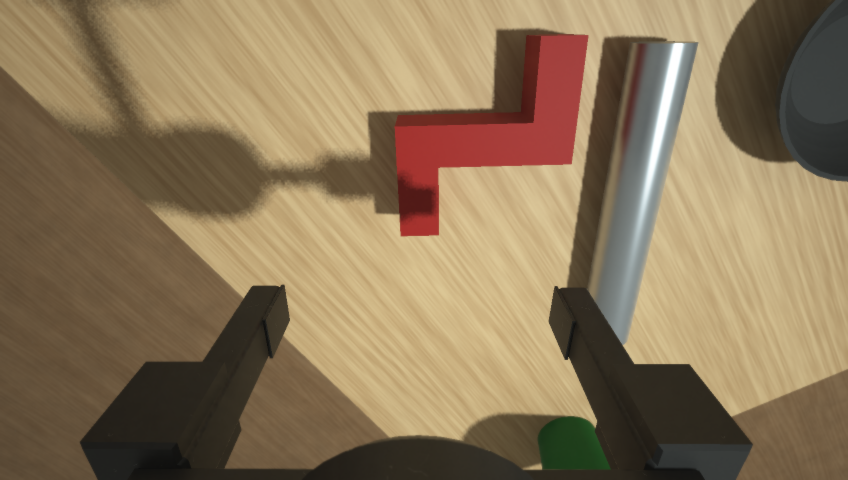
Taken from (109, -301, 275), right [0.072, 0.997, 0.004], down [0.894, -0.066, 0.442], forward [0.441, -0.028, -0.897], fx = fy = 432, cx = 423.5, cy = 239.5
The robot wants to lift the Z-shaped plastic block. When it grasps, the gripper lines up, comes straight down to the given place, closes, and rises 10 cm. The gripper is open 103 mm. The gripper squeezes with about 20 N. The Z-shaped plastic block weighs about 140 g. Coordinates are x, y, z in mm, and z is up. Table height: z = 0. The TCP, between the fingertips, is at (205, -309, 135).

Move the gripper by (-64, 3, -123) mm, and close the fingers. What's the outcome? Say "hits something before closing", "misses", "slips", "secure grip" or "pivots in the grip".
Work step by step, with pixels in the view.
Open fingertips: (327, 88) and (505, 90)
Their height above the table: 12 mm
Way in: a finger hits the Z-shaped plastic block at (537, 82).
Answer: hits something before closing

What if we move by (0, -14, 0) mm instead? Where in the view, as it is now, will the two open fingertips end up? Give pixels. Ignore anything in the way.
(251, 304) and (514, 306)

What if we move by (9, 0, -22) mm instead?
(305, 290) and (537, 292)

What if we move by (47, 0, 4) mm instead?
(308, 399) and (547, 400)

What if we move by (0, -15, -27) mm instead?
(270, 269) and (500, 271)

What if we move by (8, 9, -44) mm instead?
(335, 263) and (544, 264)

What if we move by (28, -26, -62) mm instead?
(283, 282) and (471, 283)

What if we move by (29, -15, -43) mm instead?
(293, 303) and (495, 304)

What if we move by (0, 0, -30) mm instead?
(306, 264) and (533, 266)
